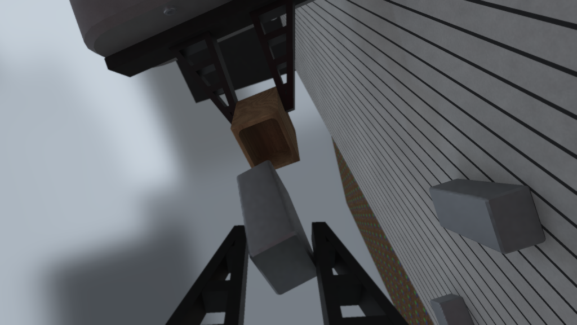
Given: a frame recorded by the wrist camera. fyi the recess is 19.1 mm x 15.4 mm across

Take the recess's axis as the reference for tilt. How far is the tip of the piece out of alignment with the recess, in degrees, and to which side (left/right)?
9 degrees, left
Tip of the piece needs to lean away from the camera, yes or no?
No
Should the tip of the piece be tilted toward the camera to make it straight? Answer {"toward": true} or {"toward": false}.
{"toward": true}
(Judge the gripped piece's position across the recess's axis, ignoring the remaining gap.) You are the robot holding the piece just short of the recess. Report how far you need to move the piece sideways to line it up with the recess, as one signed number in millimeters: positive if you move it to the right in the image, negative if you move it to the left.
+0.9 mm
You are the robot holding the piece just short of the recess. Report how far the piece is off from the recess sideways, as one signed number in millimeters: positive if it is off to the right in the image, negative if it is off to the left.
-0.9 mm
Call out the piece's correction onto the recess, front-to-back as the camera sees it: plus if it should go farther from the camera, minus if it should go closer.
-8.6 mm
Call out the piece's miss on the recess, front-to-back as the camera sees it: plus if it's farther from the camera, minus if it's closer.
+8.6 mm
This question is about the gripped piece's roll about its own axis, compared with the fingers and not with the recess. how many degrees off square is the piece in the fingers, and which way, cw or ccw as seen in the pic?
24° ccw
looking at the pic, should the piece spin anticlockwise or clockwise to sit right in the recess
clockwise
